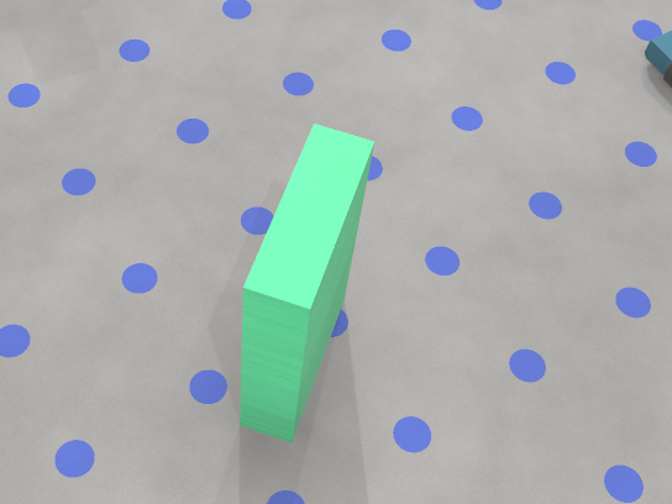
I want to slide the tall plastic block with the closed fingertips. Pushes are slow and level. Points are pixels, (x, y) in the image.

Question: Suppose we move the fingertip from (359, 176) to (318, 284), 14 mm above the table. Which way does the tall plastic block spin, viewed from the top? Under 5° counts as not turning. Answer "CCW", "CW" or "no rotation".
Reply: no rotation
